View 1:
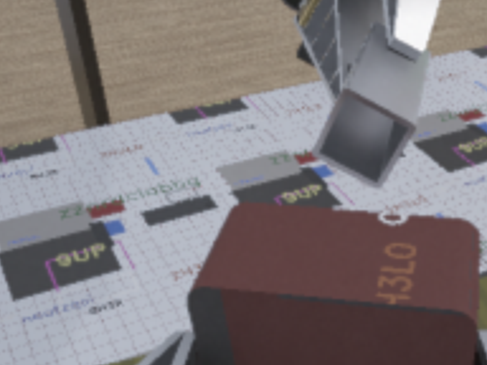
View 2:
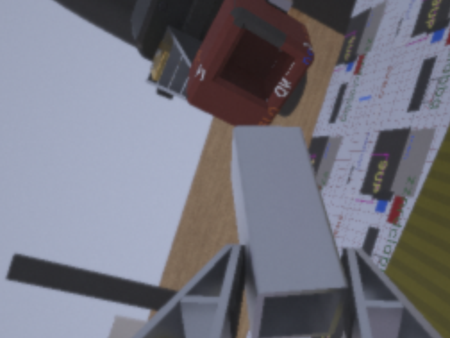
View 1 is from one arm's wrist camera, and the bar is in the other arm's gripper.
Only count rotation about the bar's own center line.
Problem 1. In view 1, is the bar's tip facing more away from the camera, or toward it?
toward
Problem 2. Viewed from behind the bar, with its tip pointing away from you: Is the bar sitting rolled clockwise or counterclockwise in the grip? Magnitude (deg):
clockwise, 7°
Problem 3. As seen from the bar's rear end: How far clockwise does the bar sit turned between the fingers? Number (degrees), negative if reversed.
7
